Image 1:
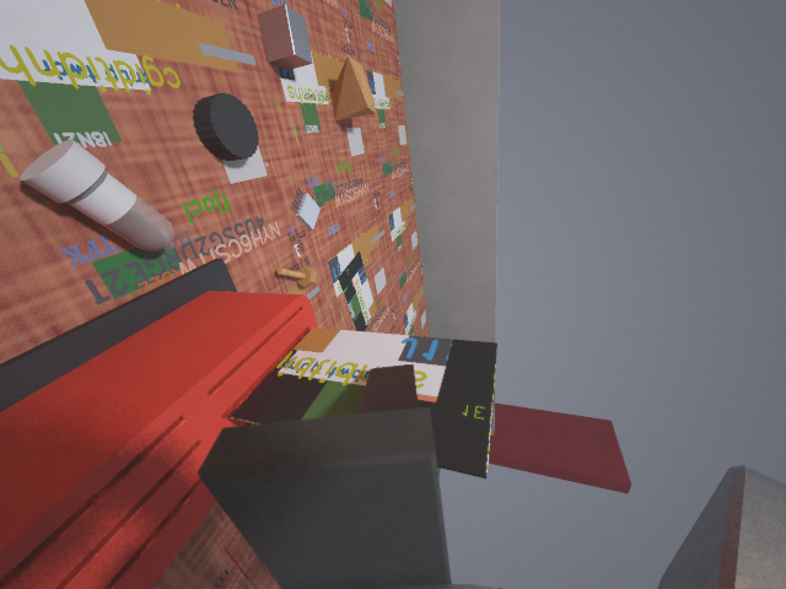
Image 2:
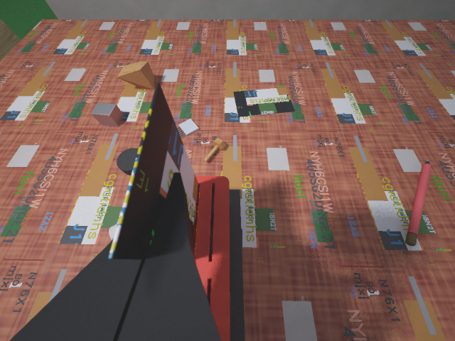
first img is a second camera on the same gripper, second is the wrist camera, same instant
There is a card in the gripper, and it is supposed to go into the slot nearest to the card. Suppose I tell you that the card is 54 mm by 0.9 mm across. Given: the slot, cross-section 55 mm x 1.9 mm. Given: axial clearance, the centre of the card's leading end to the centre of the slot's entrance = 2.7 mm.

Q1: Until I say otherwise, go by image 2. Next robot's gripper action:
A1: It's lined up and straight, so slide it straight in.
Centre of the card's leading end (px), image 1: [278, 365]
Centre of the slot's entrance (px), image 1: [273, 365]
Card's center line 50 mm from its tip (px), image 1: [388, 380]
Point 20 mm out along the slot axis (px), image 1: [313, 370]
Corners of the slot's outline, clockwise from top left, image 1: [308, 326], [309, 330], [225, 418], [223, 414]
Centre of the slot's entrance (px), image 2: [195, 218]
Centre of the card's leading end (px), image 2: [194, 217]
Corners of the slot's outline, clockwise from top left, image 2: [197, 183], [199, 183], [193, 260], [190, 260]
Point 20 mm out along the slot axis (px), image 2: [190, 211]
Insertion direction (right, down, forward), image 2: [0.01, 0.46, 0.89]
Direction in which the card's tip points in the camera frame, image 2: [0.01, 0.46, 0.89]
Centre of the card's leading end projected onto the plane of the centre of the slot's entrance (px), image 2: [195, 218]
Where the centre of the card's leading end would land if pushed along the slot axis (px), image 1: [273, 364]
